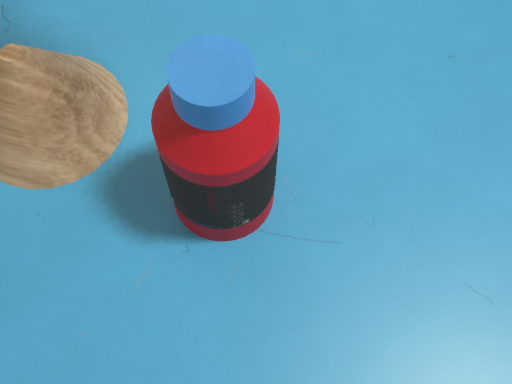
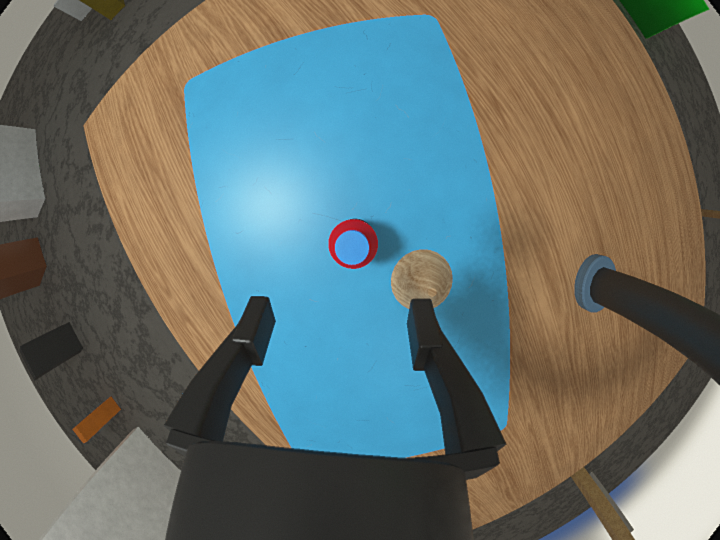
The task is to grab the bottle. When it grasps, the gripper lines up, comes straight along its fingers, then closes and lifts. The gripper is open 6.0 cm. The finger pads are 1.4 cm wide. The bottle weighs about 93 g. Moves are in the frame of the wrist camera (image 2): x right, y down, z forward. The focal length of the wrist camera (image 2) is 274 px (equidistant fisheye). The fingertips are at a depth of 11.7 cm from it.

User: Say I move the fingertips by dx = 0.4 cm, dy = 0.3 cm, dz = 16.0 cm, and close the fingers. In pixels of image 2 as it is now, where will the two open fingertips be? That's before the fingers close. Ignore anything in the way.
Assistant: [325, 290] and [384, 291]

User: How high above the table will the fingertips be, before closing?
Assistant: 5.0 cm

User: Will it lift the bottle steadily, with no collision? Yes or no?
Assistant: No

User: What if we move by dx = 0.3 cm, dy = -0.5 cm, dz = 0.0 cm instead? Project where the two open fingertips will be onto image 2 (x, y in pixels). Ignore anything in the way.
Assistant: [278, 298] and [415, 300]

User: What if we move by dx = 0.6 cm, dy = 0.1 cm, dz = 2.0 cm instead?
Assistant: [295, 306] and [412, 307]

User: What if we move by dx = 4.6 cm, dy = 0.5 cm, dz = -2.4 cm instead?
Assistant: [381, 334] and [529, 327]

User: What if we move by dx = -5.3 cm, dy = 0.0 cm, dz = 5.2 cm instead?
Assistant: [224, 296] and [309, 299]

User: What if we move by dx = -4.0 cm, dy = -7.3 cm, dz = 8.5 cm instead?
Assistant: [260, 200] and [334, 197]

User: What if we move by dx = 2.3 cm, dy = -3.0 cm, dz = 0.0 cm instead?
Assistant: [322, 240] and [458, 242]

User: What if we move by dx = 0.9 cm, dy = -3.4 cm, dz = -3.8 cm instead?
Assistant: [262, 216] and [457, 218]

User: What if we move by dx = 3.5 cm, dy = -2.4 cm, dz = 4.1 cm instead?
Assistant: [353, 258] and [453, 260]
